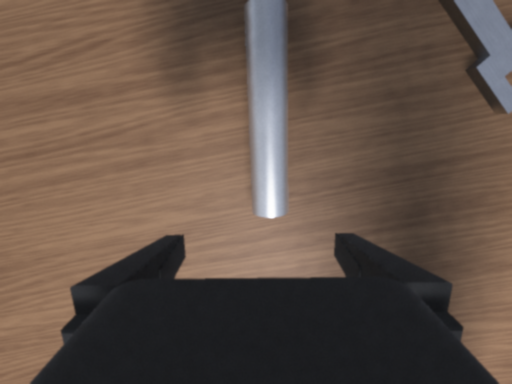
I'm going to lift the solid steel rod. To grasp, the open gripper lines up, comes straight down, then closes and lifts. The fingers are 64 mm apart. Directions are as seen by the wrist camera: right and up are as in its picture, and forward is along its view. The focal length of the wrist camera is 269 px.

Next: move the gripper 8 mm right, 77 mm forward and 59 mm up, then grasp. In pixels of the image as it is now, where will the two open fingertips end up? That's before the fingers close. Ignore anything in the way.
(224, 142) and (313, 141)

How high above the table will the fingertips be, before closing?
11 mm

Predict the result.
It's held firmly, and lifts cleanly.

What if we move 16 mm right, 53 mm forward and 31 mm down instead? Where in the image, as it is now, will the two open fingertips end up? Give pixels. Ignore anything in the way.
(233, 279) and (335, 278)

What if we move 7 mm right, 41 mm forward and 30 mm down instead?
(215, 282) and (326, 281)
